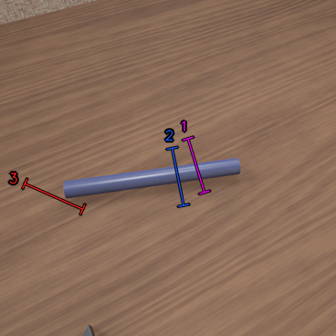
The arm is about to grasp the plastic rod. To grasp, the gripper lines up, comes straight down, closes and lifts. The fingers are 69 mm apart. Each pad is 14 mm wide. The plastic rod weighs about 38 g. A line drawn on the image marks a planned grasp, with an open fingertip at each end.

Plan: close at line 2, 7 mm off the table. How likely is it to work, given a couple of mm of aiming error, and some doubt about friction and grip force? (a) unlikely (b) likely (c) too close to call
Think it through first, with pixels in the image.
Open fingertips: (172, 148) and (183, 205)
Way in: clear.
The fingers overlap it by 10 mm from their tips.
Width at the pads: 17 mm
Once gripped, the pads press on it head-on.
Weight: about 38 g
Center of mass: (154, 177), 25 mm horizontally from the middle of where it's gripped
The pads can hold that.
Answer: b
